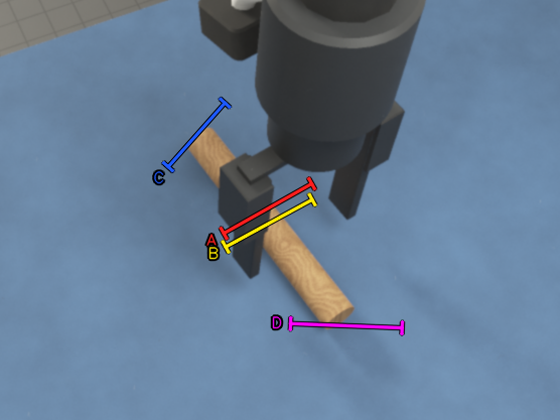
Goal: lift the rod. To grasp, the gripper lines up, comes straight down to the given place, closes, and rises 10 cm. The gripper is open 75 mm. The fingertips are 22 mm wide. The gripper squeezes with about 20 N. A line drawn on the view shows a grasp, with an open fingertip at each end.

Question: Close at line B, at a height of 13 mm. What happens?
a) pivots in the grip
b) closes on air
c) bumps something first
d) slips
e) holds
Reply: e
